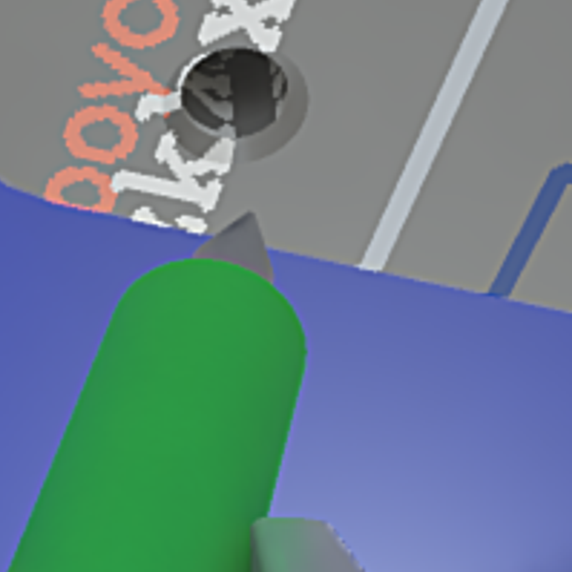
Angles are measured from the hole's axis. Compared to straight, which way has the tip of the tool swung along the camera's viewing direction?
Away from the camera
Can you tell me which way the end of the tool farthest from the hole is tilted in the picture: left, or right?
Left
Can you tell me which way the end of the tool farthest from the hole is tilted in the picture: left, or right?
Left
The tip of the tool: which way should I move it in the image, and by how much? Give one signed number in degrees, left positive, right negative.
11°
